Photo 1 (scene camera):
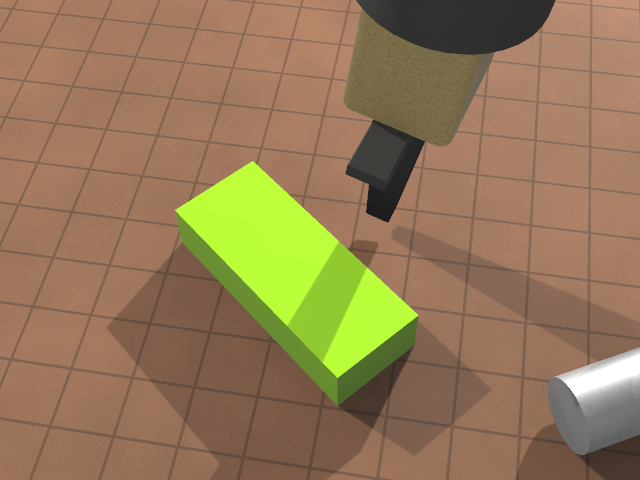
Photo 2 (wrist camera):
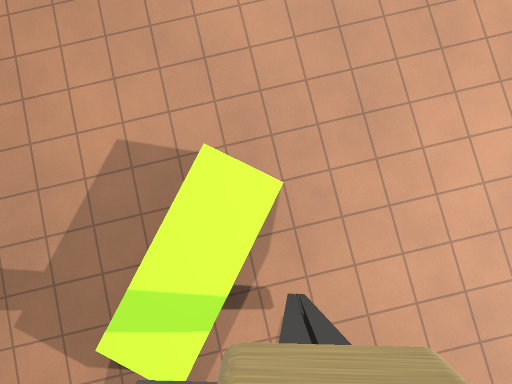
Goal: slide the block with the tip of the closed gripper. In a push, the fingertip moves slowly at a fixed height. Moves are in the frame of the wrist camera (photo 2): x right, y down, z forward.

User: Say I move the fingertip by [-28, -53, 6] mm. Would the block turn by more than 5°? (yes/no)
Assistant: yes

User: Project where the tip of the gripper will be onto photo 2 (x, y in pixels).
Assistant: [238, 193]

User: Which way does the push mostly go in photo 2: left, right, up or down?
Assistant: up

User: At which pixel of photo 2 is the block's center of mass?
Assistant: [196, 262]

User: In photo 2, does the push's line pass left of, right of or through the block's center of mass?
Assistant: Right of it
